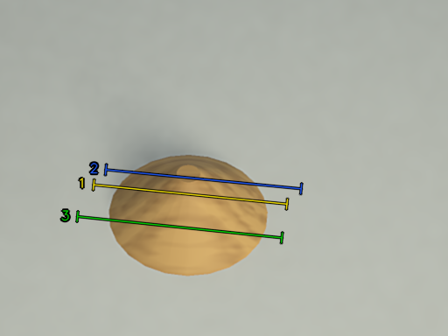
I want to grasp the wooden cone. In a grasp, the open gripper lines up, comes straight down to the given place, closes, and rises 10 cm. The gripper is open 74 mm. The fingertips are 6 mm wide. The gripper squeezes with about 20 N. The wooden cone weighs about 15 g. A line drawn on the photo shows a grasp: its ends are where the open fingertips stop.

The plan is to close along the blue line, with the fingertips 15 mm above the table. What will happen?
It slips out of the fingers as they lift.
